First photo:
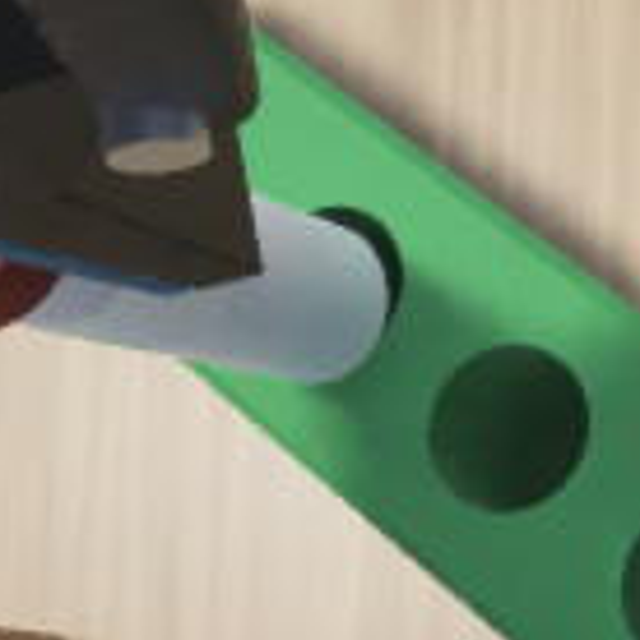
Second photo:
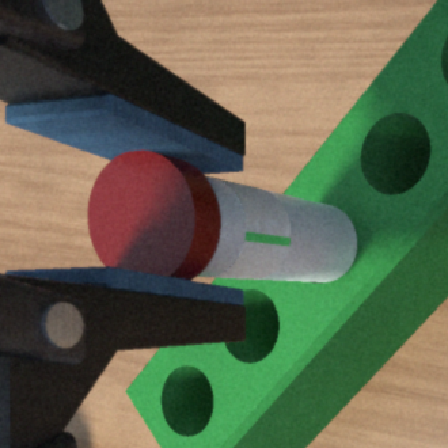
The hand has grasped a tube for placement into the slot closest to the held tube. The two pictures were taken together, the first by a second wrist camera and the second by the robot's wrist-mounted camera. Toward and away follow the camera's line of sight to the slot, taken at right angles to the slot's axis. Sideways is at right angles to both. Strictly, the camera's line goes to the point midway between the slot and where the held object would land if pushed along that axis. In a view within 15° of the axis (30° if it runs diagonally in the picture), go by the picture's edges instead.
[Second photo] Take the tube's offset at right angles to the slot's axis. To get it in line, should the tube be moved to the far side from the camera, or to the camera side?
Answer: To the far side from the camera, 2 mm.
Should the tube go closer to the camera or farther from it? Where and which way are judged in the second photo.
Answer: Farther
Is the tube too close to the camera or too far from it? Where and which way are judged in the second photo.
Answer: Too close
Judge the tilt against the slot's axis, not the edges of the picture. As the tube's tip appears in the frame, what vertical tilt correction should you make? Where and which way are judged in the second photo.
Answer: Tip tilted down
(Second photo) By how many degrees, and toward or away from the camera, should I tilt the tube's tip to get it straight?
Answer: 7.1 degrees, toward the camera.
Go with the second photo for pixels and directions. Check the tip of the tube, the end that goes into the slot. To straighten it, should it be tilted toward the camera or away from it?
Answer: Toward the camera
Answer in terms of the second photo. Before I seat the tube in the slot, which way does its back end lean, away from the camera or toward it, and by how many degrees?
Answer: Toward the camera, by 7.1 degrees.
